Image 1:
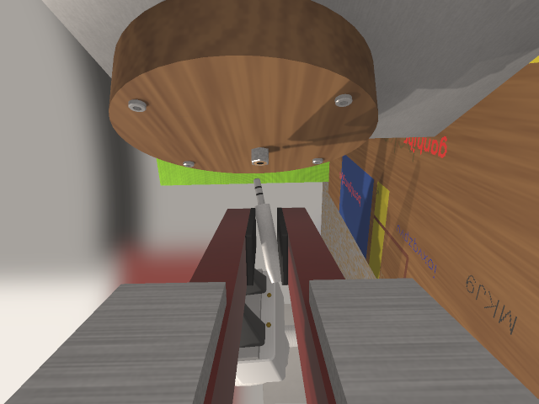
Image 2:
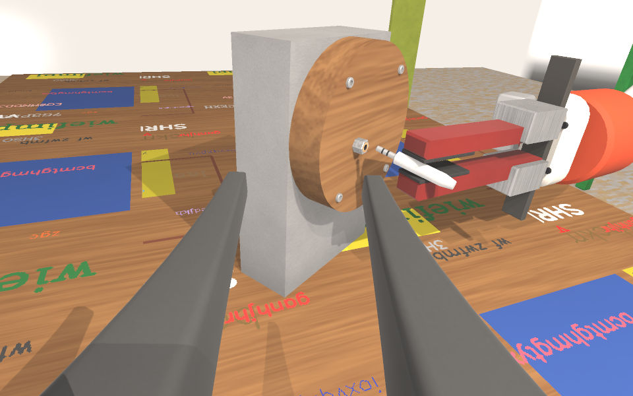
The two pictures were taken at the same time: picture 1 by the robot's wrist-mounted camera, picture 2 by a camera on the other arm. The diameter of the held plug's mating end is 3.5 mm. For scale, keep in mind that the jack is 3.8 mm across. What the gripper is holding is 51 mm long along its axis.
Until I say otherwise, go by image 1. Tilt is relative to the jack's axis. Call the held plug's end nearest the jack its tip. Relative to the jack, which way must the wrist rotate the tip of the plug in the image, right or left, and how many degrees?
Right, 10.2 degrees

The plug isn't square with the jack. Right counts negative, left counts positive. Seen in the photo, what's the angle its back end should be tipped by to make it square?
10.2°

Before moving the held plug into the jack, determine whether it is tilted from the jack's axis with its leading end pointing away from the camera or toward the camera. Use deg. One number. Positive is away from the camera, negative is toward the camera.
+1.5
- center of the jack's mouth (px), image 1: (260, 163)
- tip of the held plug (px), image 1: (256, 179)
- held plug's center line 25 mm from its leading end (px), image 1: (266, 227)
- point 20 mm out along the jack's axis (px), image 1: (260, 202)
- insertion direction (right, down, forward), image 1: [-0.02, -0.98, 0.19]
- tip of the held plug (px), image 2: (376, 147)
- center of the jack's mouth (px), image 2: (365, 147)
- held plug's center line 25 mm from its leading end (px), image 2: (413, 165)
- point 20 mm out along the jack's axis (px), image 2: (394, 155)
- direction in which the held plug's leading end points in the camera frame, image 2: [-0.79, -0.46, 0.41]
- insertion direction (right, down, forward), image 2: [-0.80, -0.32, 0.51]
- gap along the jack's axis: 8.1 mm
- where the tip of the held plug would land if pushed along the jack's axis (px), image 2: (365, 144)
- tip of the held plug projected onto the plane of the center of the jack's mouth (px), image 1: (256, 163)

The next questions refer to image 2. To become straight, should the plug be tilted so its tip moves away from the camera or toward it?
It should be tilted so its tip moves away from the camera.
